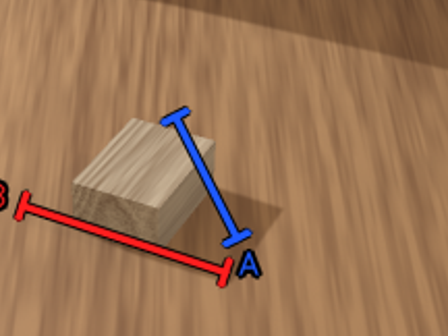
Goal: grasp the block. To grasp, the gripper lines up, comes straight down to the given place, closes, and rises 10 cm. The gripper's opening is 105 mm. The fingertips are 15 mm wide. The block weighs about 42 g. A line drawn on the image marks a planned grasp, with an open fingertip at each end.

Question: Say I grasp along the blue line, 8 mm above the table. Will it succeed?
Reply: No
